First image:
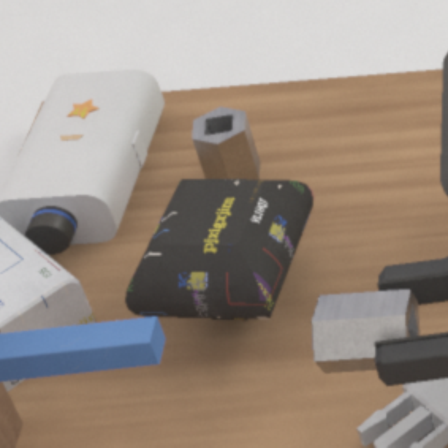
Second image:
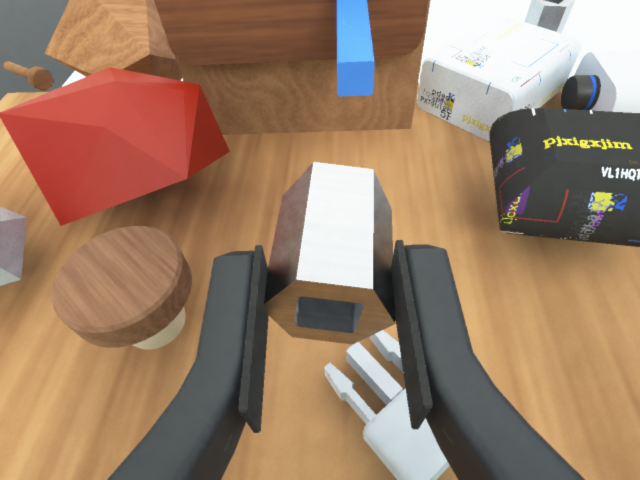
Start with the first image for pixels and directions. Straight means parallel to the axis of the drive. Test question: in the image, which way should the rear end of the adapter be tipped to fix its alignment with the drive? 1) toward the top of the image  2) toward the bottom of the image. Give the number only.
1

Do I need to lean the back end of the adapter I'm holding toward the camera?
No.

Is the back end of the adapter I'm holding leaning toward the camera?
Yes.

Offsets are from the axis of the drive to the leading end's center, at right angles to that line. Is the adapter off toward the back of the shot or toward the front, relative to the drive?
Toward the front

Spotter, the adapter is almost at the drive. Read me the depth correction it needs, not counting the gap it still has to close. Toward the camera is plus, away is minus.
-4 mm

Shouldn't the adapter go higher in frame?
Yes
